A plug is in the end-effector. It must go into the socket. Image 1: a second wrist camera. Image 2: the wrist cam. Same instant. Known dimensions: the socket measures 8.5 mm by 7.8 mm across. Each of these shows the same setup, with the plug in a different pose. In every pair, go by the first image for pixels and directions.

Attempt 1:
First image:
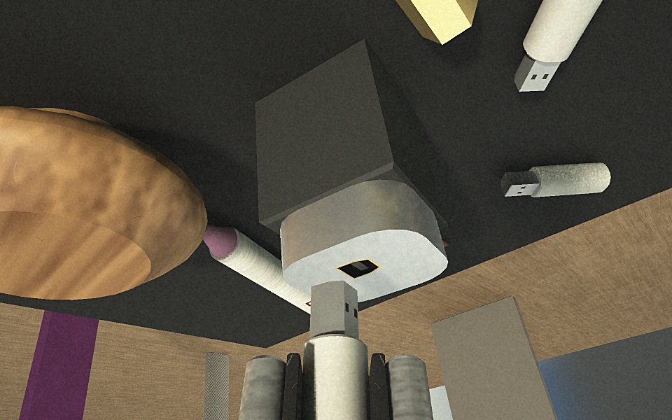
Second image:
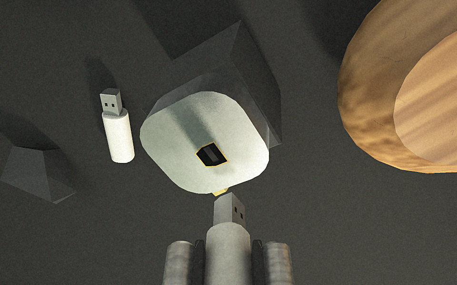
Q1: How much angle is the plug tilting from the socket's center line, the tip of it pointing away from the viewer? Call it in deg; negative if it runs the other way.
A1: 3.4
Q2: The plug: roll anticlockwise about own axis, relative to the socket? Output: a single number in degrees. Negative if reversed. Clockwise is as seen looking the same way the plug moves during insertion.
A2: -0.2
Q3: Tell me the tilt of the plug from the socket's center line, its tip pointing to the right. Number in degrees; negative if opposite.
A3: 6.6
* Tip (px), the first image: (336, 288)
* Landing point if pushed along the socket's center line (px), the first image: (331, 250)

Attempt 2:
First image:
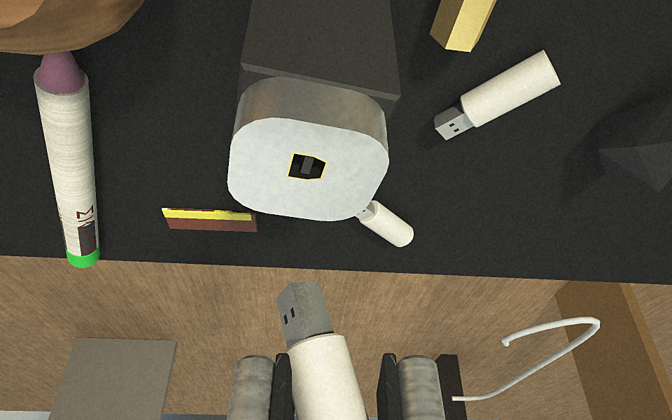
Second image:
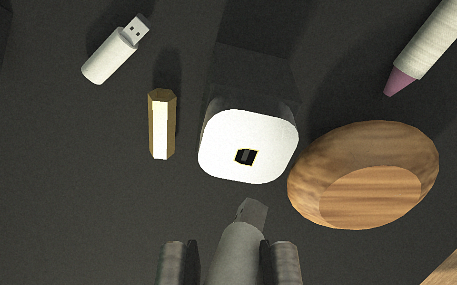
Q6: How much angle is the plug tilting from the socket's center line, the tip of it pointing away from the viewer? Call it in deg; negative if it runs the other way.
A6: -4.0
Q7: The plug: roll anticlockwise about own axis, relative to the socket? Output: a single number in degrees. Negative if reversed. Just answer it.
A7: -13.5
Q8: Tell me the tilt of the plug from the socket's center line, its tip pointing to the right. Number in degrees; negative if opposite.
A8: -16.5
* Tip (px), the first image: (298, 288)
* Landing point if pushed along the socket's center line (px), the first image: (304, 179)

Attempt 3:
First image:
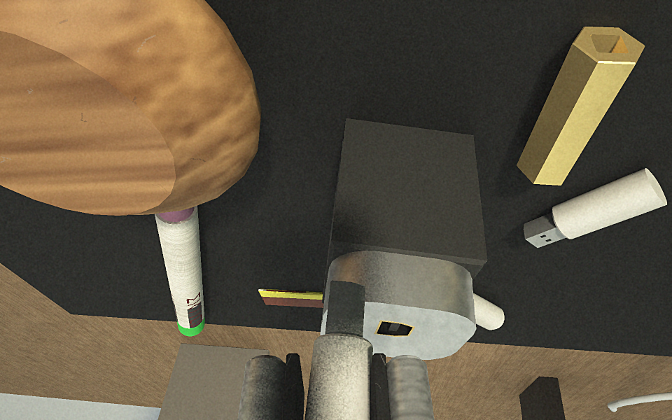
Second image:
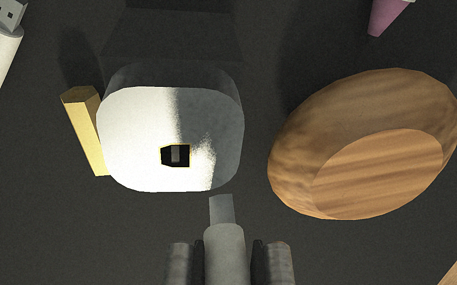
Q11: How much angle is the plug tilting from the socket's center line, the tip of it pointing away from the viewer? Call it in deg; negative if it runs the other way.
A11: 0.7
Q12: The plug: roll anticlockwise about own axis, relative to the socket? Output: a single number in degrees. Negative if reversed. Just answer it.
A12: 5.0
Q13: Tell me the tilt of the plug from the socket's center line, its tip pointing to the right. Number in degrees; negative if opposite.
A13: -0.6
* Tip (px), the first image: (347, 289)
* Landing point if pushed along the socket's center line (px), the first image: (348, 288)
